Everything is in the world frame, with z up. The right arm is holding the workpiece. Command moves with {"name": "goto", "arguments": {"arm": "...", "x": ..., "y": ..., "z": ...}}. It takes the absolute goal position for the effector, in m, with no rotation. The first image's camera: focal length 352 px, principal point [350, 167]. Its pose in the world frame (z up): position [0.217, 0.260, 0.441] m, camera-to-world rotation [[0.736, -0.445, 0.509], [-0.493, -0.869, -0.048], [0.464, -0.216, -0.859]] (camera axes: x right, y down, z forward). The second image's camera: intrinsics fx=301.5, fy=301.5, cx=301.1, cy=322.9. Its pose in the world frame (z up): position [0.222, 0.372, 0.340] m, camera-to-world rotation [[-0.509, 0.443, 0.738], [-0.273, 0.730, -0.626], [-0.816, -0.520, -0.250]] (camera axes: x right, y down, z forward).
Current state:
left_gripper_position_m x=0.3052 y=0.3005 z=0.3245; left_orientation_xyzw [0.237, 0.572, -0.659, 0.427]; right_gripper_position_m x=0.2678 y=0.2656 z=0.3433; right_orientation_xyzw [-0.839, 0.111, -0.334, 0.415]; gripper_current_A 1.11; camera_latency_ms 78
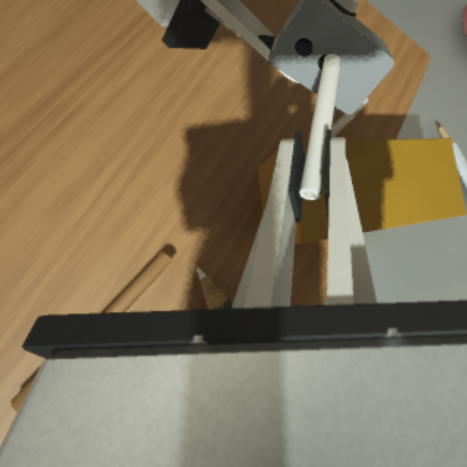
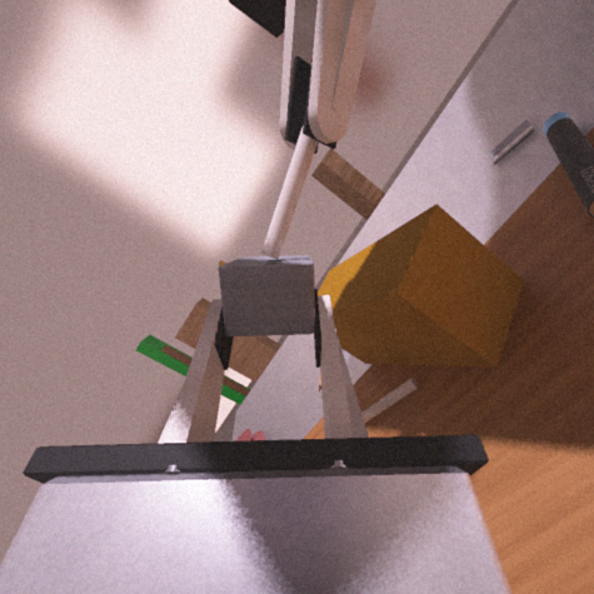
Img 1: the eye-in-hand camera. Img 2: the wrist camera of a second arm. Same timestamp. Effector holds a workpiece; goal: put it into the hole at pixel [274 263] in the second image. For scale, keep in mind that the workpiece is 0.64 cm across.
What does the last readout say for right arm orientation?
[-0.839, 0.111, -0.334, 0.415]
